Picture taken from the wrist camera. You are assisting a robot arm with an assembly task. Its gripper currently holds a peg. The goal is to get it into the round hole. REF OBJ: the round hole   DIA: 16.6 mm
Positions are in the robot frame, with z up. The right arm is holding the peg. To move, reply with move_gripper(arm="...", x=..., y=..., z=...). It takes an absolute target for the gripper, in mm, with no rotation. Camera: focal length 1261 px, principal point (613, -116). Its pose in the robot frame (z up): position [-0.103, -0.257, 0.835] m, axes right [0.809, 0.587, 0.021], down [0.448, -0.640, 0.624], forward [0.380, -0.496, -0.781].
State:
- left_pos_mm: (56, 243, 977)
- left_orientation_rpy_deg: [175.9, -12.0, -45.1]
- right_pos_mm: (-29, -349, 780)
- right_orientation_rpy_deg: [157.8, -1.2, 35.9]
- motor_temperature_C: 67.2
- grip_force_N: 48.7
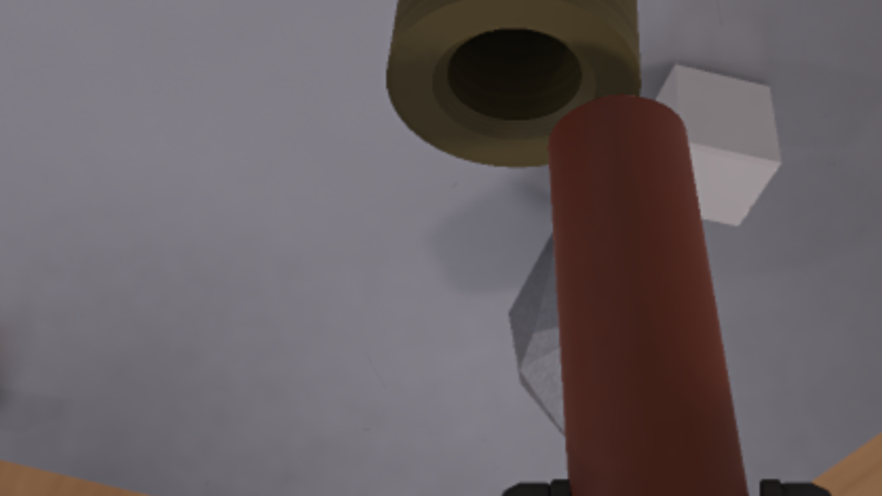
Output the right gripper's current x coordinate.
-29 mm
